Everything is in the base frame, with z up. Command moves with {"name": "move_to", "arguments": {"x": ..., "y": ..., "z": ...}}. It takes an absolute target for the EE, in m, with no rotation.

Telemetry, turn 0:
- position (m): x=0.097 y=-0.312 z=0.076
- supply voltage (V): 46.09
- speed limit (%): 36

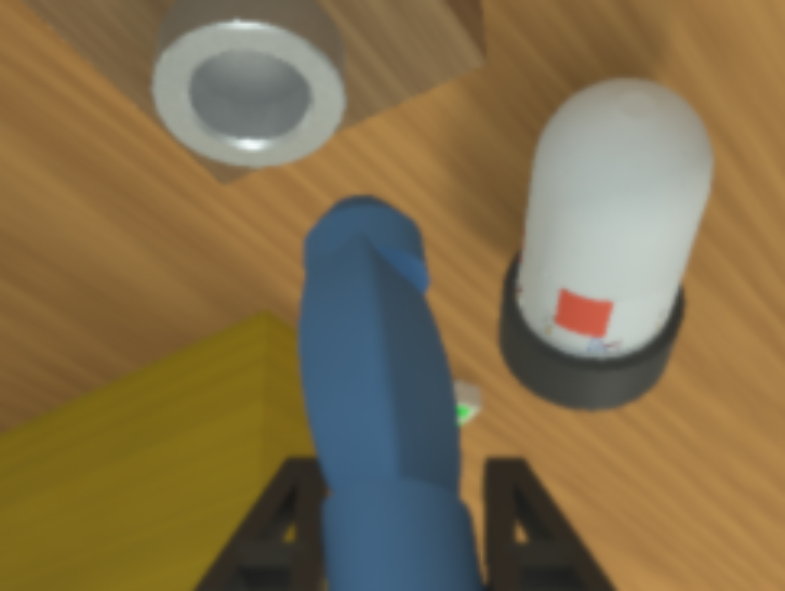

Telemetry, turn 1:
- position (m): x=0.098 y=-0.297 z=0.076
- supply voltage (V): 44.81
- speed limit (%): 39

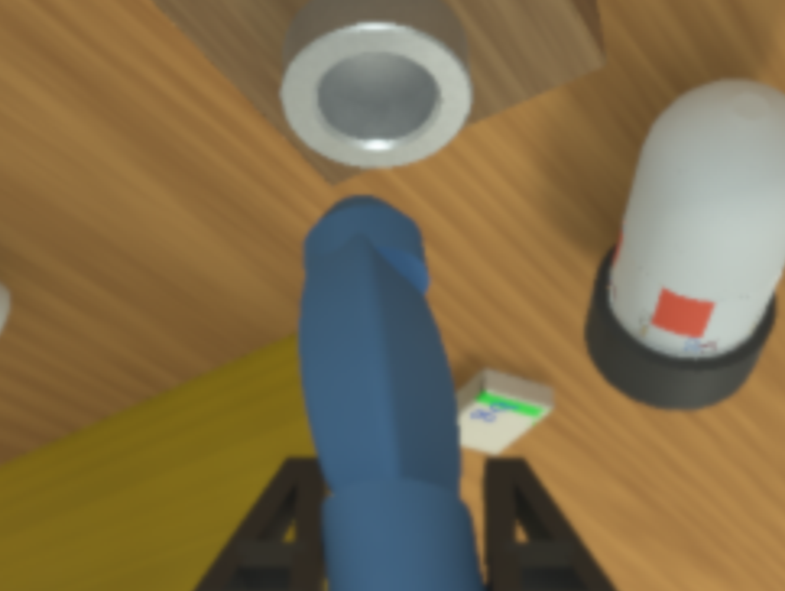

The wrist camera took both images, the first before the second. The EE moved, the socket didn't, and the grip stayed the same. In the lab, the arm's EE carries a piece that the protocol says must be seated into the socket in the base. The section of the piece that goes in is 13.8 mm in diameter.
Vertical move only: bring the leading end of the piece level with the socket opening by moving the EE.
{"name": "move_to", "arguments": {"x": 0.098, "y": -0.297, "z": 0.059}}
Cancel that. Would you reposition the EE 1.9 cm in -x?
{"name": "move_to", "arguments": {"x": 0.079, "y": -0.297, "z": 0.076}}
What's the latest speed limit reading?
39%
